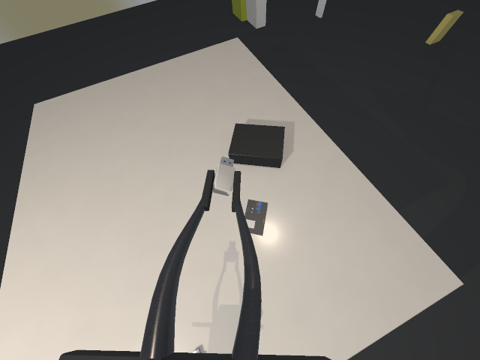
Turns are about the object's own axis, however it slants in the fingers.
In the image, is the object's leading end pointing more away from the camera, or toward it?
away
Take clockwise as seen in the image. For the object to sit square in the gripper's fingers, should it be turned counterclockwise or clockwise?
counterclockwise
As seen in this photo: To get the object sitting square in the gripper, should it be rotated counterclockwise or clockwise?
counterclockwise
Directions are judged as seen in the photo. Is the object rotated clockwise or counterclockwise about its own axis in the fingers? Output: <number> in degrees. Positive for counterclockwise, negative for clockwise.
-18
